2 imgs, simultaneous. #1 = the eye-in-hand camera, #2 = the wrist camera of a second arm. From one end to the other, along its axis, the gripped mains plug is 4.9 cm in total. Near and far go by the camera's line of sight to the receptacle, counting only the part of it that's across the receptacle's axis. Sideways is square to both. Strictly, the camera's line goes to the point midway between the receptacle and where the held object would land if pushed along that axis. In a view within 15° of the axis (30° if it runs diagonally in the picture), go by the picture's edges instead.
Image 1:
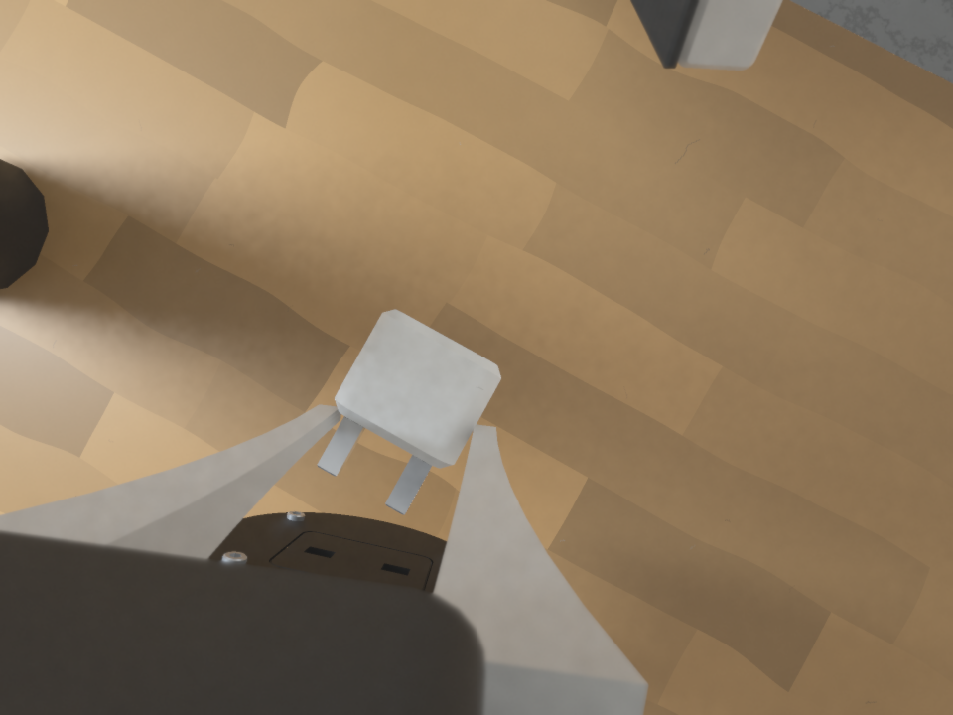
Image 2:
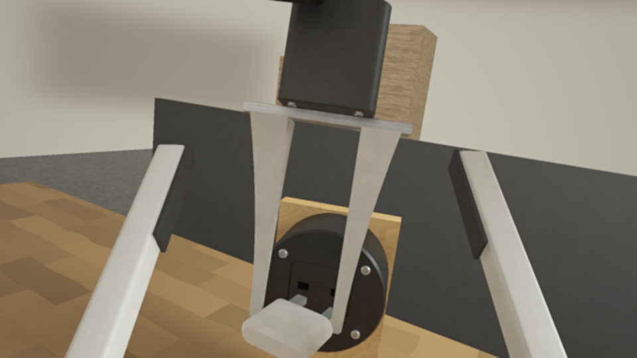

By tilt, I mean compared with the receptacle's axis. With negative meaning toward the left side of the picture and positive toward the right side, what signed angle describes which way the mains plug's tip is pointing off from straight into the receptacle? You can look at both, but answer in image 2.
+16°
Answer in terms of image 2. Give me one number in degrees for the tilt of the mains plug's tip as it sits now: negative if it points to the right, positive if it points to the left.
-16°
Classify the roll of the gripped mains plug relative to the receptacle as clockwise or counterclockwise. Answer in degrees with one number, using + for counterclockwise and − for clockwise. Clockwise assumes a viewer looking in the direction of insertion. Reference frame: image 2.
0
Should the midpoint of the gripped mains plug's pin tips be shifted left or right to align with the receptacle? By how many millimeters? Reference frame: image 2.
3 mm left
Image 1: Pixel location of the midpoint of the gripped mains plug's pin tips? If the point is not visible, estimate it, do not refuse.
(361, 489)
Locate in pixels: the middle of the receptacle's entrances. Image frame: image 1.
(357, 560)
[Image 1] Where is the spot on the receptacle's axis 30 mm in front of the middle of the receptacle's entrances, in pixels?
(380, 455)
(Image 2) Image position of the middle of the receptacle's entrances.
(319, 289)
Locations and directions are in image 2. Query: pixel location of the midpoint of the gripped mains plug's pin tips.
(318, 304)
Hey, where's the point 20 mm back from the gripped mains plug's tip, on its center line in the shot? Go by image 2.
(300, 319)
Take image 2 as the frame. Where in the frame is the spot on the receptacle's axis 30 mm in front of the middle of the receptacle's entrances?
(308, 312)
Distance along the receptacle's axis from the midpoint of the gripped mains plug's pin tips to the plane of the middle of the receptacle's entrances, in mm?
19 mm
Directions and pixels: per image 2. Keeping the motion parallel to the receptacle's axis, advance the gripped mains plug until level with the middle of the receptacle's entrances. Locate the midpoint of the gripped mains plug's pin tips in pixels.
(324, 290)
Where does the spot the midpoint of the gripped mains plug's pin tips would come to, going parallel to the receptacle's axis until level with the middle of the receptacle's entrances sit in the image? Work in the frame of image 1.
(346, 558)
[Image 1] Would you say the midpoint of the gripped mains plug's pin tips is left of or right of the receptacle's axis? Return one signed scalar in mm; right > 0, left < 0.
-3
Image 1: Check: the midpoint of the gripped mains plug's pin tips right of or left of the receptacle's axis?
Left
